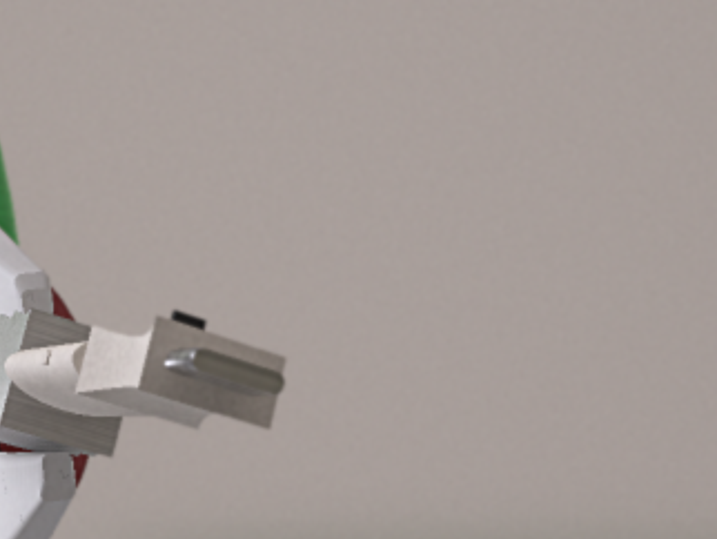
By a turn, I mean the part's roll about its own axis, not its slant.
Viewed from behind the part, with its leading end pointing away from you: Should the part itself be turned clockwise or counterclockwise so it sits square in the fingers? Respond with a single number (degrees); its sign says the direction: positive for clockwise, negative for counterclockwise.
22.7
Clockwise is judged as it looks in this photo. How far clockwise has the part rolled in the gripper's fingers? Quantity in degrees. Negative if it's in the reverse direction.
22.7
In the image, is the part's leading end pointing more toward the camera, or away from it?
toward
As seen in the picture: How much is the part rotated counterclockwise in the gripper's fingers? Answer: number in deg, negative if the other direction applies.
-22.7
